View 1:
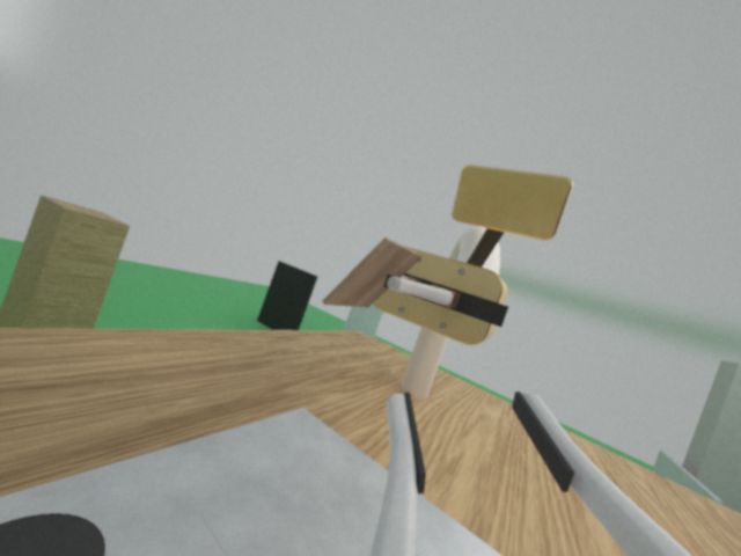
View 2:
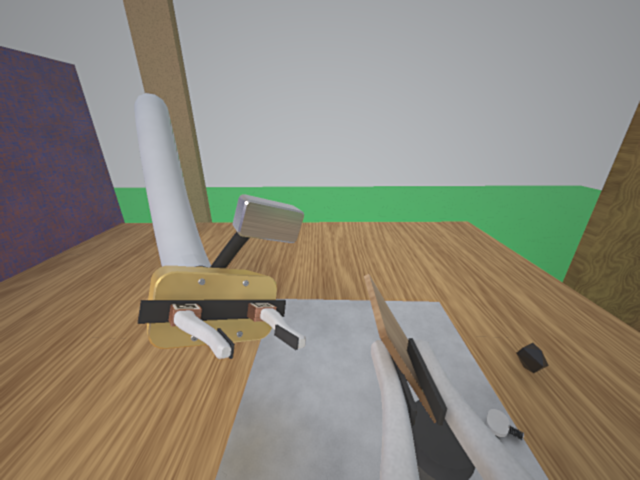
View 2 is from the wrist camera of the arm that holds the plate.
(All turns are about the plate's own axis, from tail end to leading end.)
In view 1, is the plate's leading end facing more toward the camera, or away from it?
Toward

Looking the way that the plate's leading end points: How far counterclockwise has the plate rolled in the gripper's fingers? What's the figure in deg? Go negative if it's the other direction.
31

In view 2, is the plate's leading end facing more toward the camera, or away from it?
Away
